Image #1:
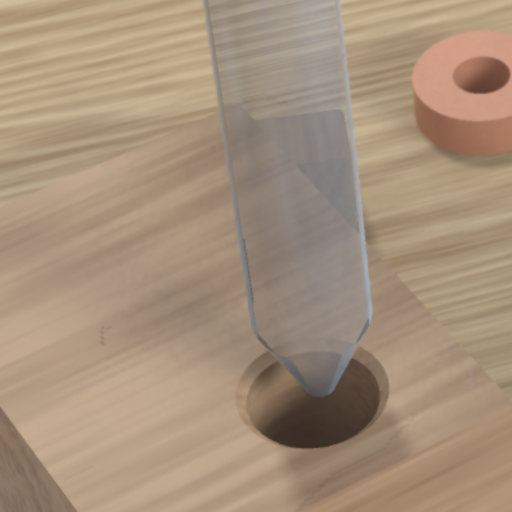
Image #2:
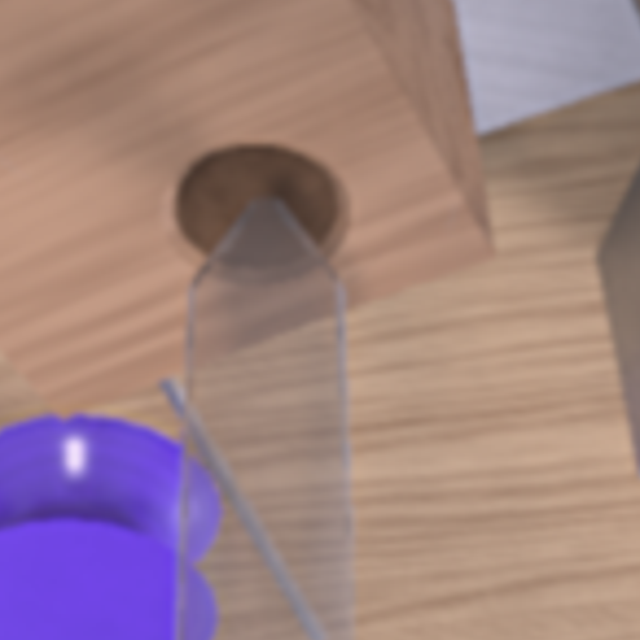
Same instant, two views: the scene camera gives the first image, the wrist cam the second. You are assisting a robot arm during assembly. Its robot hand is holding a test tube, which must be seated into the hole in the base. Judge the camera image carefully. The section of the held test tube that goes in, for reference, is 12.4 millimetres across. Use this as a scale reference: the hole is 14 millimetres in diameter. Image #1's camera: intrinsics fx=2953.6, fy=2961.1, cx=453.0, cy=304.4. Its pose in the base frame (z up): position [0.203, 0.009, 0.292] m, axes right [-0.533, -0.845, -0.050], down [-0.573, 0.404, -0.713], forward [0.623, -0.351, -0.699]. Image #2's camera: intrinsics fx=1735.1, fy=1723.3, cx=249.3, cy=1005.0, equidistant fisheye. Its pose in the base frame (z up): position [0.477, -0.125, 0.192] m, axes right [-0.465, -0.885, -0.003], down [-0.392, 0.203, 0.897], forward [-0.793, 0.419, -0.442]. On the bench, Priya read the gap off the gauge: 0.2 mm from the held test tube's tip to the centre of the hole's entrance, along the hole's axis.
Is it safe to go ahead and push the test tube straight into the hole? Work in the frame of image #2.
No. Tilt the test tube's tail end 4° closer to the camera, pivoting on its tip. Move the test tube 0.0009 m left and 0.0006 m farther from the camera. Then slide it straight in.
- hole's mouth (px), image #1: [312, 392]
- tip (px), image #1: [320, 385]
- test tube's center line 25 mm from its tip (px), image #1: [299, 218]
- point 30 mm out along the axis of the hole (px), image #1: [286, 176]
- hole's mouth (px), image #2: [256, 214]
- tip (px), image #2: [266, 210]
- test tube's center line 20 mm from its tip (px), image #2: [266, 377]
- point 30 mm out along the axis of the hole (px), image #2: [255, 461]
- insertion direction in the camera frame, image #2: [0.00, -0.90, 0.44]
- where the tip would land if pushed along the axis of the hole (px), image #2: [266, 209]
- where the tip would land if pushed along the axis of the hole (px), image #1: [320, 387]
